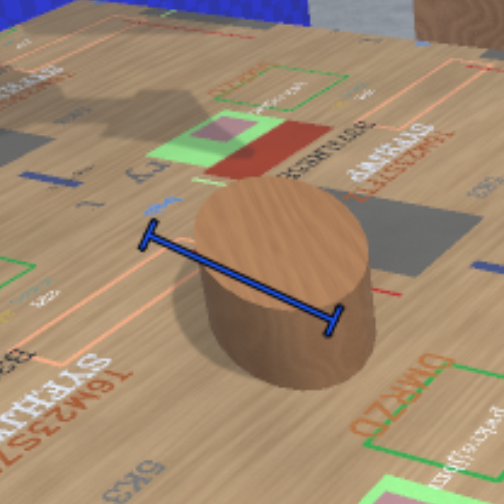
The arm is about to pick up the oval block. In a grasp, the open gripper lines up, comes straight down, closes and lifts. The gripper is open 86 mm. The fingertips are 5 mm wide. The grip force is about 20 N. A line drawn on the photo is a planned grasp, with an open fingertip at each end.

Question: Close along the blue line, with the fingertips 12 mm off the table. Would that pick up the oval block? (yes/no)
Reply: no
